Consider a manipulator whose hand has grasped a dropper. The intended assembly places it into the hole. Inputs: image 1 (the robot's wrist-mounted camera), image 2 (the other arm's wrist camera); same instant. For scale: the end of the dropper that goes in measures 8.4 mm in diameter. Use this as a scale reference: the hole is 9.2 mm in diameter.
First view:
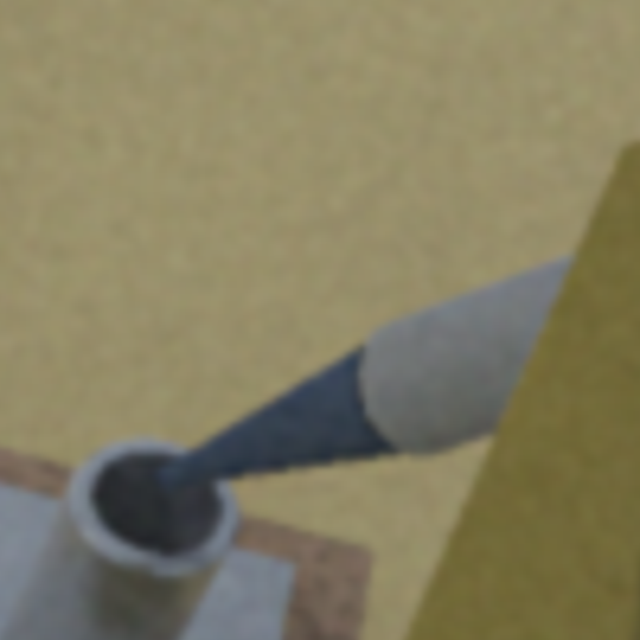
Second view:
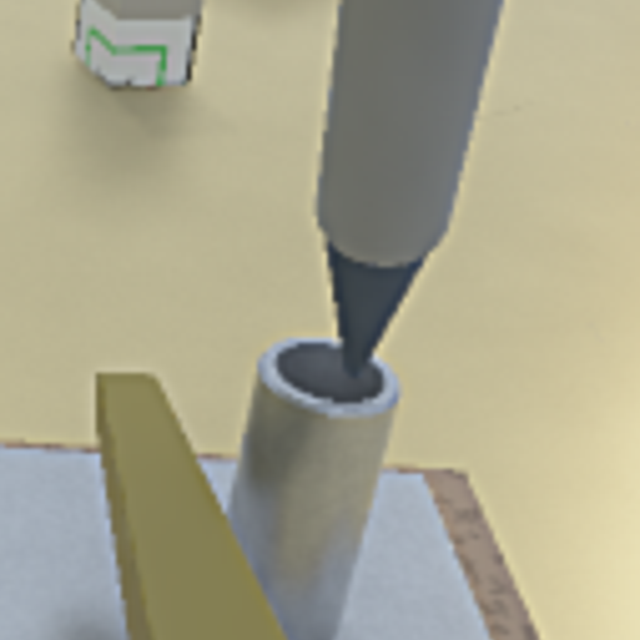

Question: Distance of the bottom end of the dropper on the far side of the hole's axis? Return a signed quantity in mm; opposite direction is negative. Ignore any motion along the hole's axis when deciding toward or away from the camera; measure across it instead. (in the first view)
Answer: 1.8
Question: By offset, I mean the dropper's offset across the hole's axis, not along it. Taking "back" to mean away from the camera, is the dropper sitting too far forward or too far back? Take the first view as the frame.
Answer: too far back
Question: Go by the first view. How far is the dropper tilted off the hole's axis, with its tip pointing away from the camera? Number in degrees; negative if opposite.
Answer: 8
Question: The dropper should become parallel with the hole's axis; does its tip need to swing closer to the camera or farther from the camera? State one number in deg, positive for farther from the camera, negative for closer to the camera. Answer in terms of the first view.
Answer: -8
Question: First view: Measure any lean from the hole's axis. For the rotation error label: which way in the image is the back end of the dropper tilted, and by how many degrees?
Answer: Right, 30°
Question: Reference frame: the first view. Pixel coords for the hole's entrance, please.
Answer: [158, 501]
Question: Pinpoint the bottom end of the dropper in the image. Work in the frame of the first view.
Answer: [166, 477]
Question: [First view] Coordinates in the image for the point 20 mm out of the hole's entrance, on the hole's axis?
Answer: [251, 315]
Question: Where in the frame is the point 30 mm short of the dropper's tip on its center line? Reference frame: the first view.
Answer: [487, 361]
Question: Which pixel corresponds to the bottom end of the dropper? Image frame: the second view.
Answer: [353, 368]
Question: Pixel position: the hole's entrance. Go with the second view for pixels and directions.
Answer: [330, 372]
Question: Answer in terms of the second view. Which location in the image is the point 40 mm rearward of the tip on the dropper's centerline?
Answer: [409, 58]
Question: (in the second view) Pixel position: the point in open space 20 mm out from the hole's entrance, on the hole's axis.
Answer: [382, 151]
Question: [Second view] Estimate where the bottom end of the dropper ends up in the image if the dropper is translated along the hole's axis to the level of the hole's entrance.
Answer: [352, 374]
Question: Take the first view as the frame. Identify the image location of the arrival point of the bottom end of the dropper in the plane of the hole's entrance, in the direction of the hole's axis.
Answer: [164, 482]
